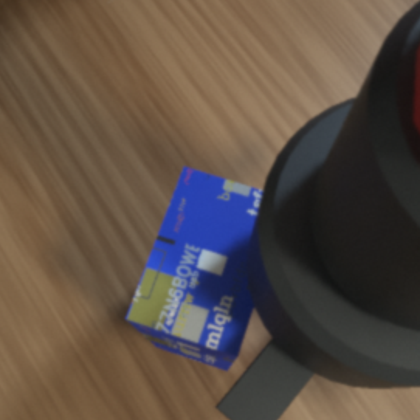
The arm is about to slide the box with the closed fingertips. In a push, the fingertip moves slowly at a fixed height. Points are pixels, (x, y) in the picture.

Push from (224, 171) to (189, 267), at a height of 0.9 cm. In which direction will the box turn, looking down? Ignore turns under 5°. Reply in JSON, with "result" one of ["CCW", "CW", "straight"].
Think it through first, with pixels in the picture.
In the picture, it goes mostly down.
The center of mass is at (209, 287). Projected to the push's height, it's at (209, 303).
The push's line passes left of the center of mass.
Pushing down, left of the center of mass, turns it counterclockwise.
Answer: {"result": "CCW"}
